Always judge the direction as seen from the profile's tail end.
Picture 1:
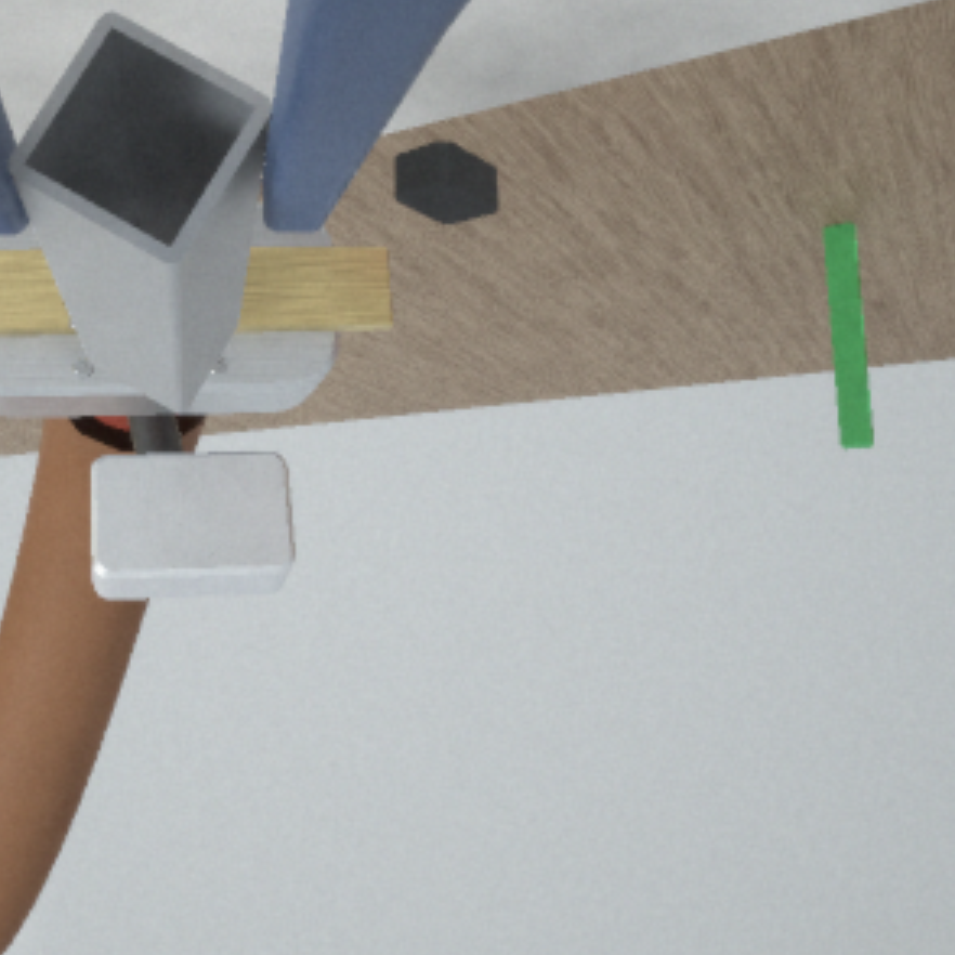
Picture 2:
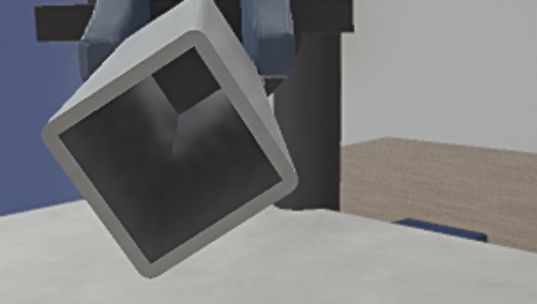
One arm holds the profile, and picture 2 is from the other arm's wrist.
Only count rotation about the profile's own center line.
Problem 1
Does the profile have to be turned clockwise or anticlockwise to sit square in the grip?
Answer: anticlockwise
